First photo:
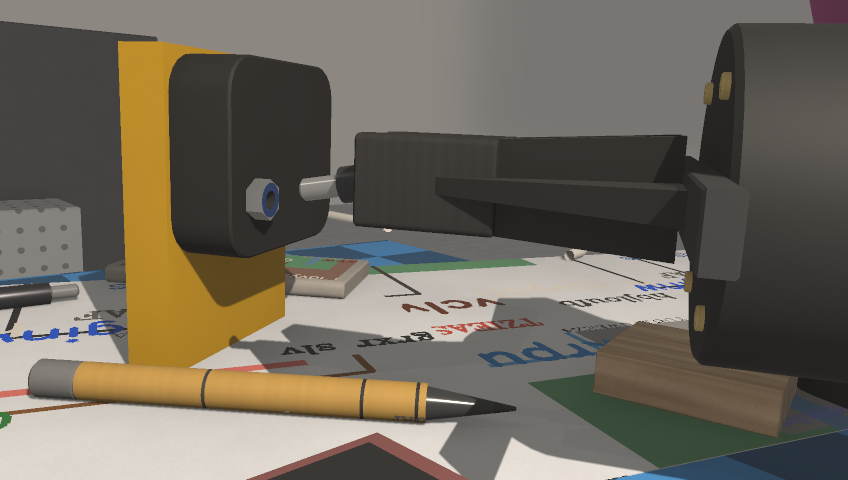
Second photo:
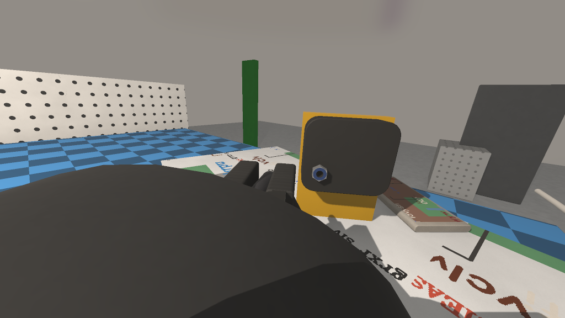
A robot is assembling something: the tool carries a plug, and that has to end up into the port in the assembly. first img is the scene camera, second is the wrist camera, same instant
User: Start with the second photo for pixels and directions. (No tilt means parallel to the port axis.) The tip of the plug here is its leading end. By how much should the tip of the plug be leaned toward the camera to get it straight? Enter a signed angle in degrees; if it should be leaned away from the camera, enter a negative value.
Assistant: 10°

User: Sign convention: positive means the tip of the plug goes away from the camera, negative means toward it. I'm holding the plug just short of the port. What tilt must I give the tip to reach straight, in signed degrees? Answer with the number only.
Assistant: -10

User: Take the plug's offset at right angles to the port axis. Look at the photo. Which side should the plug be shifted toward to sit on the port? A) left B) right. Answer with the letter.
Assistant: B

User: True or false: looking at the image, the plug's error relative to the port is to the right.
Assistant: False

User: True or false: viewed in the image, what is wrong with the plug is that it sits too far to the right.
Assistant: False

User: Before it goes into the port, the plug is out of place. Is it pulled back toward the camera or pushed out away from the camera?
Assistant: Pulled back

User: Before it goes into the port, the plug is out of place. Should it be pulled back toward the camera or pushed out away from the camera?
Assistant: Pushed out

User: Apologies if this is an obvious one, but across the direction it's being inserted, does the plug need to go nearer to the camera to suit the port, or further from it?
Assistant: further
